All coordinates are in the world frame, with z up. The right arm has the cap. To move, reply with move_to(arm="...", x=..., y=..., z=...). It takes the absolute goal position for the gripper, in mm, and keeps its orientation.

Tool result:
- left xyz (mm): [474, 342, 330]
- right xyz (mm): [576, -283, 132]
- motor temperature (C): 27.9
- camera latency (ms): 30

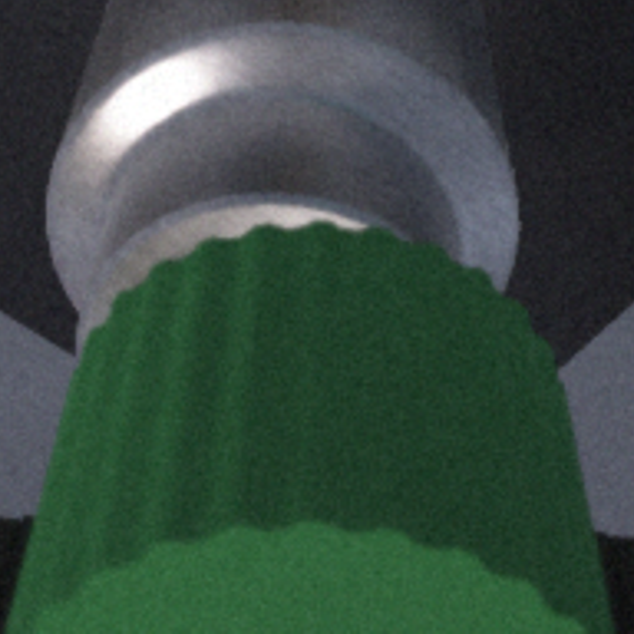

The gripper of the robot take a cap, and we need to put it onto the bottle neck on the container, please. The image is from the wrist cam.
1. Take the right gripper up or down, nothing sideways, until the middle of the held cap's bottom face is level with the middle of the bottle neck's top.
move_to(arm="right", x=576, y=-283, z=124)

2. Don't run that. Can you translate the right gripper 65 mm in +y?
move_to(arm="right", x=576, y=-218, z=132)
